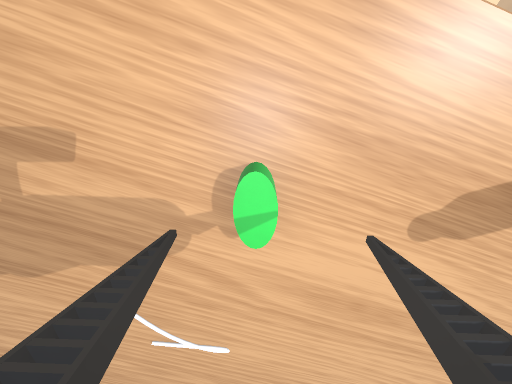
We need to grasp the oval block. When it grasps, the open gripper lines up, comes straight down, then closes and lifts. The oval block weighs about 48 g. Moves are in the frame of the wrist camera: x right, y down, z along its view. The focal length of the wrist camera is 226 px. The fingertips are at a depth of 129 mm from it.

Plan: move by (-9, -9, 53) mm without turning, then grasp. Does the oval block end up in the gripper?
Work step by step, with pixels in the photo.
Open fingertips: (188, 210) and (323, 214)
Their height above the table: 28 mm
Way in: clear.
Between the pads: nothing. They close 3 mm short of it.
Answer: No.

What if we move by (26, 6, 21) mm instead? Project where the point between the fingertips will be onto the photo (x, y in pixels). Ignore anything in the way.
(307, 238)

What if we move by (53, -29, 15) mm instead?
(352, 186)
